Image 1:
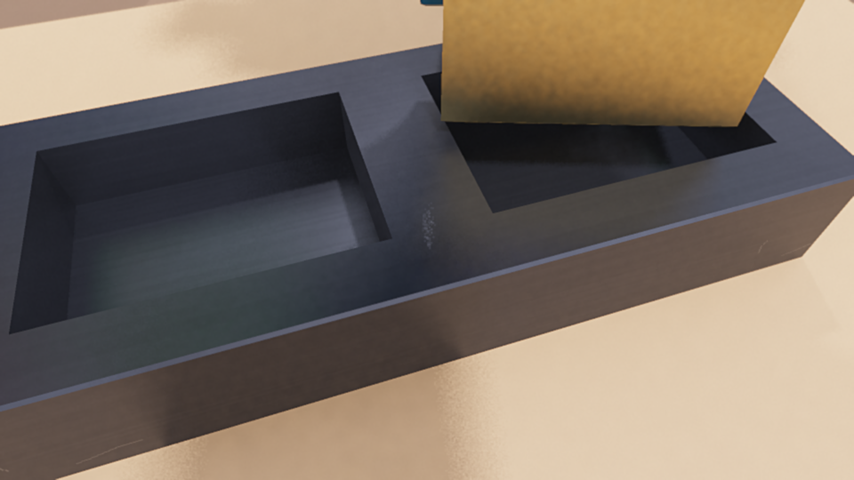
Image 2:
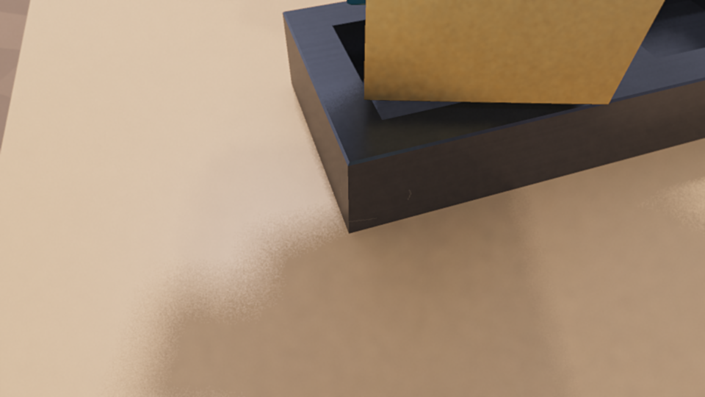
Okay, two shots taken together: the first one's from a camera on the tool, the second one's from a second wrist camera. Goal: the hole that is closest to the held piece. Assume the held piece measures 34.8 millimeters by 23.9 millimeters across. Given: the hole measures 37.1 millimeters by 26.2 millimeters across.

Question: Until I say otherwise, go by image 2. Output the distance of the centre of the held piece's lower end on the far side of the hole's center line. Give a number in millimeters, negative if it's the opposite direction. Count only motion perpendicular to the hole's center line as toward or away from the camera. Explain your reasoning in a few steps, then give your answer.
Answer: Image 2: lower end at (473, 55), hole at (458, 47)
Image 1: lower end at (574, 67), hole at (588, 107)
Let g be the gap along the axis, d the offset away from image 2's camera, and s the offset to the right in image 2
s ≈ 2.8 mm
In image 2 it looks -0.9 mm out along the axis: 0.84 g + 0.54 d - 0.01 s = -0.9
In image 1 it looks 4.5 mm out along the axis: 0.8 g - 0.6 d - 0.04 s = 4.5
Solving: g = 2.1 mm, d = -4.9 mm
Answer: -4.9

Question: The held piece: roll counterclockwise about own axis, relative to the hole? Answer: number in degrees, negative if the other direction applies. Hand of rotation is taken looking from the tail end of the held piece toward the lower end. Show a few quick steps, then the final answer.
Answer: Across its lower end, its midline runs from (368, 54) to (579, 57)
Matched to the hole, that would run from (374, 76) to (564, 37)
So it's rolled about 20° clockwise
Answer: -20

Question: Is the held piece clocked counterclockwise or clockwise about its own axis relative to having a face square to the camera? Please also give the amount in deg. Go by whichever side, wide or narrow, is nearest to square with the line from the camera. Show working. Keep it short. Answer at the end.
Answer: Across its lower end, its midline runs from (368, 54) to (579, 57)
Square to the camera, that would run from (372, 38) to (583, 74)
So it's rolled about 15° counterclockwise
Answer: counterclockwise, 15°
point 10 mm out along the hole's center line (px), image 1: (607, 37)
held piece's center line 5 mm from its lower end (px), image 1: (582, 33)
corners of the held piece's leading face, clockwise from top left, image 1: (447, 19), (681, 22), (728, 126), (446, 121)
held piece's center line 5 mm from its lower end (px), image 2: (480, 27)
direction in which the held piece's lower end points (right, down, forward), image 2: [0.00, 0.62, 0.78]
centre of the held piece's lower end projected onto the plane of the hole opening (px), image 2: (471, 66)
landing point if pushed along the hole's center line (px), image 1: (571, 81)

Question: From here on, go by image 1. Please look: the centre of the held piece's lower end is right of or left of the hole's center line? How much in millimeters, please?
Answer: left, 3.0 mm

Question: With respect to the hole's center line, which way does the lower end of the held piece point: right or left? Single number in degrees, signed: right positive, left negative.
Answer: 0
